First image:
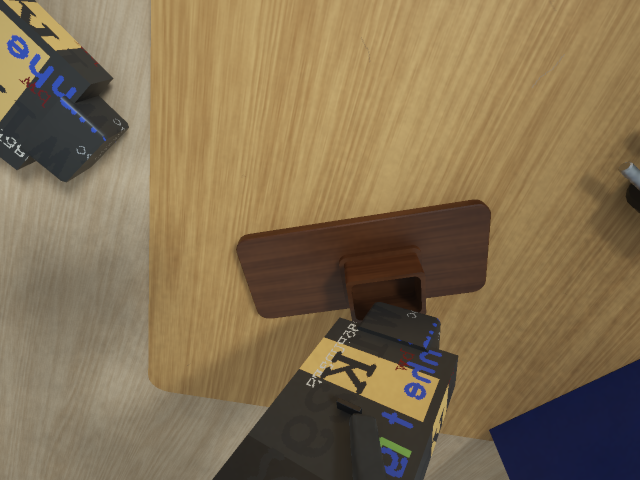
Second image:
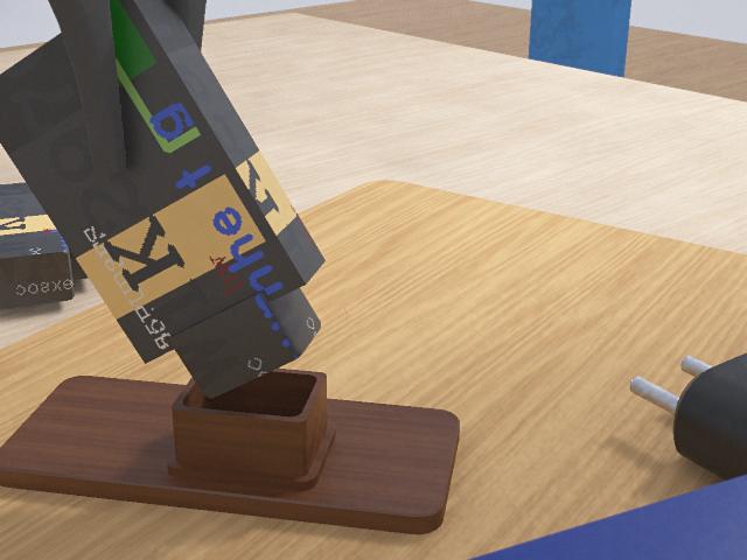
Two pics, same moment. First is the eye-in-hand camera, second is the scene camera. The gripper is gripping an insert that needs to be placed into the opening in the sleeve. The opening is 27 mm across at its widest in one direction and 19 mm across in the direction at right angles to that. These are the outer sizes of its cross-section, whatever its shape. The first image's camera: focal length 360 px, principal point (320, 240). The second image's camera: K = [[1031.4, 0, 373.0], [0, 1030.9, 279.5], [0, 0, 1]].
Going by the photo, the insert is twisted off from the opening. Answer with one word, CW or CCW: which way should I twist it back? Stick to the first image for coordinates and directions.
CCW
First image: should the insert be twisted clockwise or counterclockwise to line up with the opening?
counterclockwise
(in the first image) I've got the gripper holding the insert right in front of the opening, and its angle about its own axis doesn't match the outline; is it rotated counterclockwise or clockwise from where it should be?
It's rotated 3° clockwise from where it should be.
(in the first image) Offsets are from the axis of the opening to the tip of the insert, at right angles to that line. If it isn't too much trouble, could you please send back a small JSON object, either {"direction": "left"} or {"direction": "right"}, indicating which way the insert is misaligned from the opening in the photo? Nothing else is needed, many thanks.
{"direction": "right"}
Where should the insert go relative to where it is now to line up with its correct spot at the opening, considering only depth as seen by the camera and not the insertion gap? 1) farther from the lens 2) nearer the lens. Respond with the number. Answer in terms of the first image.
2
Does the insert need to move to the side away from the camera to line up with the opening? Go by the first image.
No
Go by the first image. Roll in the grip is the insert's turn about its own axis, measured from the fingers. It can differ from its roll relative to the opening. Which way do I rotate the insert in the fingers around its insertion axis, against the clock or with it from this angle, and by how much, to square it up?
With the clock, 19°
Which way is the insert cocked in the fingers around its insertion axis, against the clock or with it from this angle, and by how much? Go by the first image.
Against the clock, 19°
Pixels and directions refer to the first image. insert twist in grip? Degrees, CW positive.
-19°
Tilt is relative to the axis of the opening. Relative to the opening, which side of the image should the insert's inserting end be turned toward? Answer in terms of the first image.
Left
